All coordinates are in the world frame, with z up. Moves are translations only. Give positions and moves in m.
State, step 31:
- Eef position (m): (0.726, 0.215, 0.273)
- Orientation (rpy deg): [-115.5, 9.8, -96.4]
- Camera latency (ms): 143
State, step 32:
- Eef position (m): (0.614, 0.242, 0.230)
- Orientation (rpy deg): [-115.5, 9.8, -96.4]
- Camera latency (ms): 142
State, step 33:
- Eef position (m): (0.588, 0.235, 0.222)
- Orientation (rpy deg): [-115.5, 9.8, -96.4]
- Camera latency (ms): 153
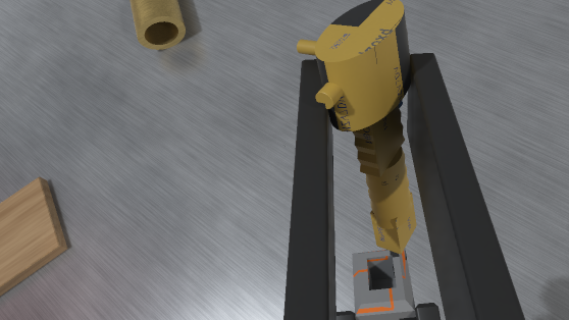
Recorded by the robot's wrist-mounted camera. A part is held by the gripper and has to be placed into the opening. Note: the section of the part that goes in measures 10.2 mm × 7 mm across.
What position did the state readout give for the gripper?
(0.588, 0.235, 0.222)
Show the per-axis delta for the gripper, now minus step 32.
(-0.026, -0.007, -0.008)
